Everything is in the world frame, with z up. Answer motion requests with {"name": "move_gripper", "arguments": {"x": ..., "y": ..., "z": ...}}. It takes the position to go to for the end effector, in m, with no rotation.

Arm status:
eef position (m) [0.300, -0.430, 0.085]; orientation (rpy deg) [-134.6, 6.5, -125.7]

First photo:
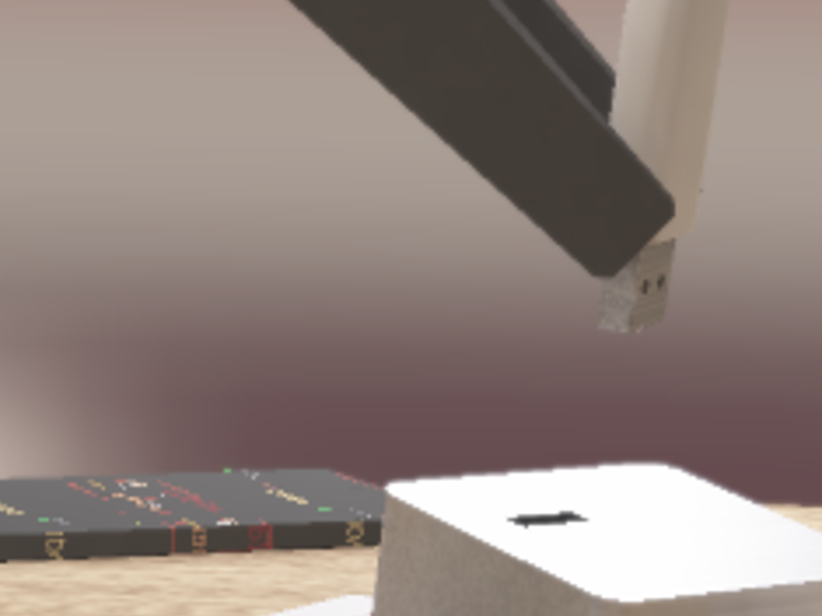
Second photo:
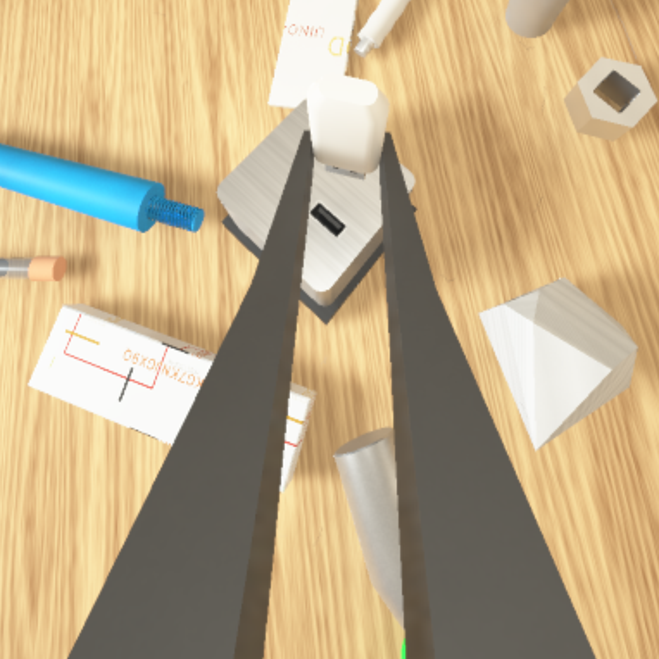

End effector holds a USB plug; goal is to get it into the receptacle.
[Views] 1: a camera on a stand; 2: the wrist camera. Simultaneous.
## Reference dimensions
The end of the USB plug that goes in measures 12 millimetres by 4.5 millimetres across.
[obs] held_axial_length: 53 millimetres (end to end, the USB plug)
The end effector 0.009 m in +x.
{"name": "move_gripper", "arguments": {"x": 0.309, "y": -0.430, "z": 0.085}}
